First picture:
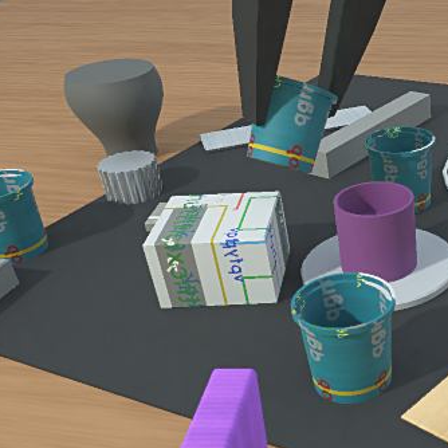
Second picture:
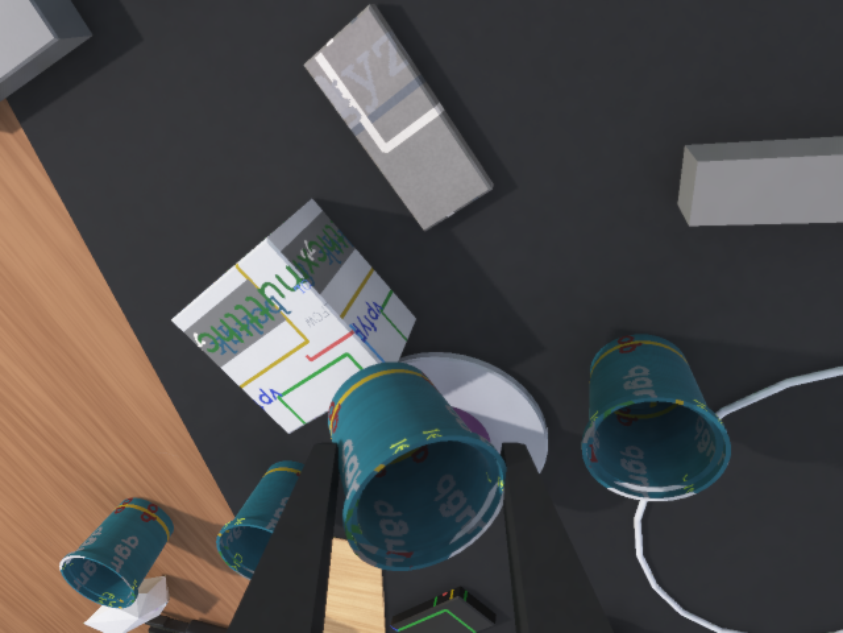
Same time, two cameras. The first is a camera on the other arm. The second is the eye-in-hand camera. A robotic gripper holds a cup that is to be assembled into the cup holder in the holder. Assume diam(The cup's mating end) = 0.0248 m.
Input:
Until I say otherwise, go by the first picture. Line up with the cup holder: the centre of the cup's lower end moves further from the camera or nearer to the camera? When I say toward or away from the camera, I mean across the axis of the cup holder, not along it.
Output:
Nearer

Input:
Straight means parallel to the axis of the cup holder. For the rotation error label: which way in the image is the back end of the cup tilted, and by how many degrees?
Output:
Right, 21°

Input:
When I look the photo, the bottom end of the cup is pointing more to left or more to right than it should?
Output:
left

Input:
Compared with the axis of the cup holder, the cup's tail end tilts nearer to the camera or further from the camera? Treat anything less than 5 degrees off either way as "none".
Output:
Further

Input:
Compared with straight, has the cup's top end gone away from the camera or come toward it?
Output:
Away
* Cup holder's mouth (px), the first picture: (373,198)
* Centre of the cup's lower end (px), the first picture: (279,164)
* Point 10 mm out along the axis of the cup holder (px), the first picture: (371,173)
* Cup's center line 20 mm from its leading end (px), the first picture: (291,112)
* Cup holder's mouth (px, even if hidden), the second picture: (425,513)
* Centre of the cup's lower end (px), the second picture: (382,409)
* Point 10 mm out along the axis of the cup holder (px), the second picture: (417,545)
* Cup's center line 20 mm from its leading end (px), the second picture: (412,469)
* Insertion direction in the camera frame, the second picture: [0.21, -0.50, 0.84]
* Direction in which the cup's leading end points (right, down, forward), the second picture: [-0.34, -0.43, 0.84]
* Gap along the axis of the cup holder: 0.0067 m
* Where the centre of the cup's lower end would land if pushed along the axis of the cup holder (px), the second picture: (390,391)
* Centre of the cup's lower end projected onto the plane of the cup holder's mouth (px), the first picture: (282,181)
